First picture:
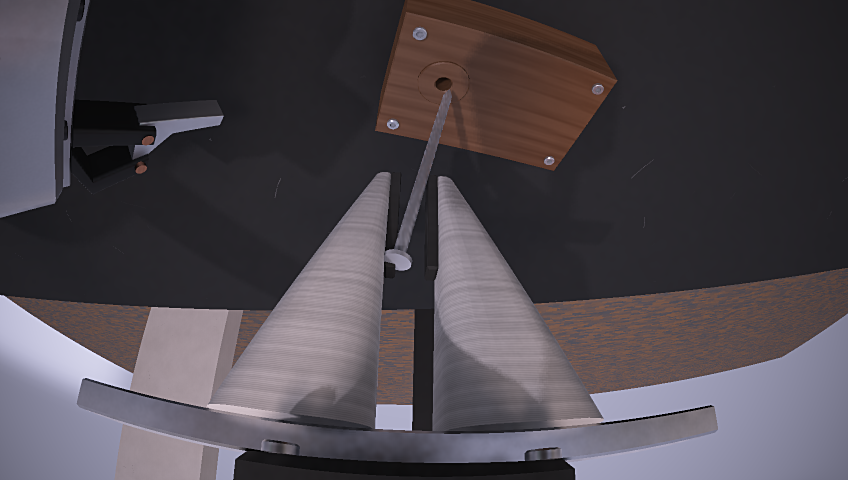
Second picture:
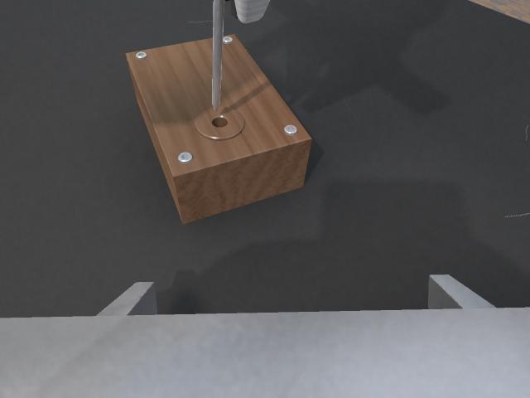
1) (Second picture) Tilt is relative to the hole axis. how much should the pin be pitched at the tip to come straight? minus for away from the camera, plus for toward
+11°
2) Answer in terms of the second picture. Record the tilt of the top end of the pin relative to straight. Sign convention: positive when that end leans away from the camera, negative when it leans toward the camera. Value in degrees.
-11°
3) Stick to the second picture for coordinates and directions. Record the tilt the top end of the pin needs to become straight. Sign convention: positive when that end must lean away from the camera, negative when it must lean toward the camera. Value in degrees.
11°
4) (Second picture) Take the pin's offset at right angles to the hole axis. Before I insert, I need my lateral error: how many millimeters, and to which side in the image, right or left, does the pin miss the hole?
1.2 mm, left
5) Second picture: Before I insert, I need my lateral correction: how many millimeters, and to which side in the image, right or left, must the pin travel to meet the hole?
1.2 mm, right
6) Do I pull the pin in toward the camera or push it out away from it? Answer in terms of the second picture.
Pull it in toward the camera, 1.4 mm.
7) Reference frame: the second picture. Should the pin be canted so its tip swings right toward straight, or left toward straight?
Right
